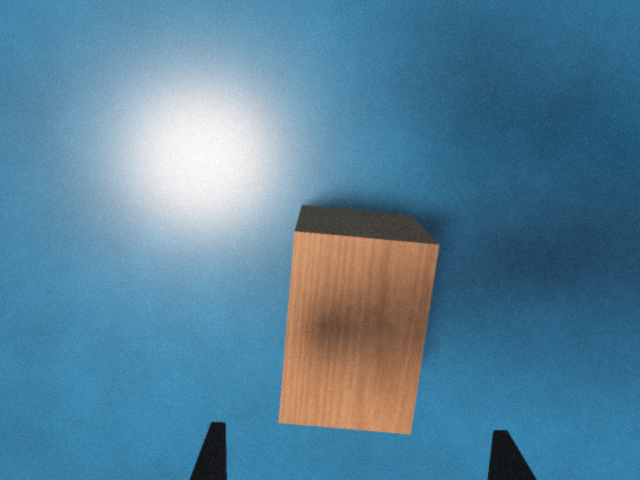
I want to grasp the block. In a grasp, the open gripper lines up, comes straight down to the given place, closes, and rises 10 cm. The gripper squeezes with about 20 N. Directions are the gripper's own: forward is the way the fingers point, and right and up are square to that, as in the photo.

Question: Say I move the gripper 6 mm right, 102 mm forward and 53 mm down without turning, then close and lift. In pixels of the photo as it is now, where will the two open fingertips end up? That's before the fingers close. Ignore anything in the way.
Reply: (282, 415) and (418, 419)

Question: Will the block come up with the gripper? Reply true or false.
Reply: false
